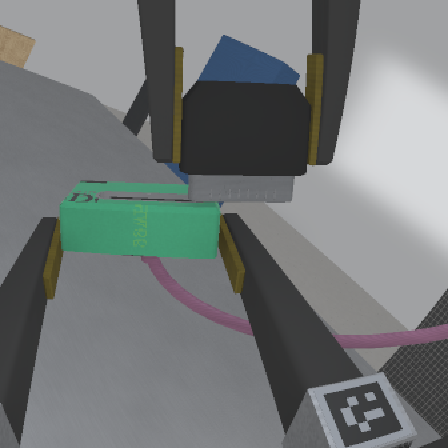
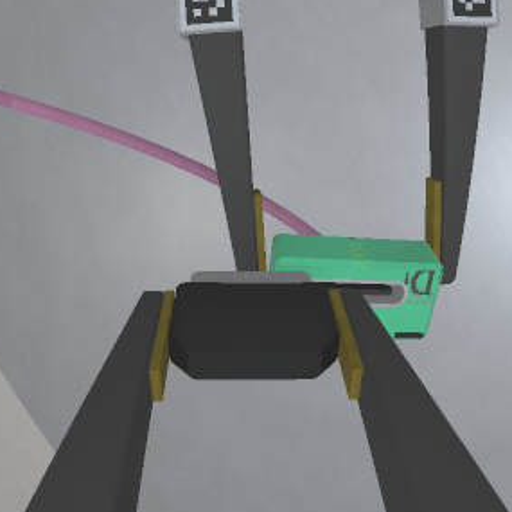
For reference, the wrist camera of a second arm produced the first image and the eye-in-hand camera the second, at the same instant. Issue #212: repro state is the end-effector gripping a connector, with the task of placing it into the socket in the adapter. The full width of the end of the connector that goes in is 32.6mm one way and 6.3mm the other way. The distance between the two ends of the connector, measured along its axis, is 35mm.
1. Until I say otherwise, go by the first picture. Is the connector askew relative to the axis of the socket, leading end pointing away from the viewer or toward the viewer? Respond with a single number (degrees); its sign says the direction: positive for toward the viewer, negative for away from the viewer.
1
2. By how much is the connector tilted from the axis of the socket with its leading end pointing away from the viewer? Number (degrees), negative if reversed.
-1
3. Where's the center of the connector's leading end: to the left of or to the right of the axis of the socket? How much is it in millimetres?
27.9 mm right
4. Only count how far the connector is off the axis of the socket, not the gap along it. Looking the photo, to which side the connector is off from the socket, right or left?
Right
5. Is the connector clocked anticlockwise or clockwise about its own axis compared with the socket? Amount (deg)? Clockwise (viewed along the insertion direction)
3 degrees anticlockwise
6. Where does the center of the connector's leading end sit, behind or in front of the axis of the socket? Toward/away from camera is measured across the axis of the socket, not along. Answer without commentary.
In front
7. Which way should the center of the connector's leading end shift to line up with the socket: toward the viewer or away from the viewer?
Away
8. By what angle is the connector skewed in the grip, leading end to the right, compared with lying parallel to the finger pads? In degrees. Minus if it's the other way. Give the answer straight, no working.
0
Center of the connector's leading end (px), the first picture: [240, 199]
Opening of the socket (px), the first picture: [150, 196]
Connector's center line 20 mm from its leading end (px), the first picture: [245, 134]
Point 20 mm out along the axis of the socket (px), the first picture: [152, 133]
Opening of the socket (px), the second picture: [348, 293]
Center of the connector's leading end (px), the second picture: [250, 280]
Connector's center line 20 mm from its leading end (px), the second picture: [253, 325]
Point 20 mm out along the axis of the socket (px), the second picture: [362, 334]
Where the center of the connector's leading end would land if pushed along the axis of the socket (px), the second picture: [250, 278]
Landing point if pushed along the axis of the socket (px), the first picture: [240, 203]
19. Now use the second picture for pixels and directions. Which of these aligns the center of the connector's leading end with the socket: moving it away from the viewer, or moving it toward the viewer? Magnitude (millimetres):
10.9 mm away
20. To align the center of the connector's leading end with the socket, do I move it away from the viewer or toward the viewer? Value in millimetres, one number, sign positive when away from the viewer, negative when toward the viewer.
10.9
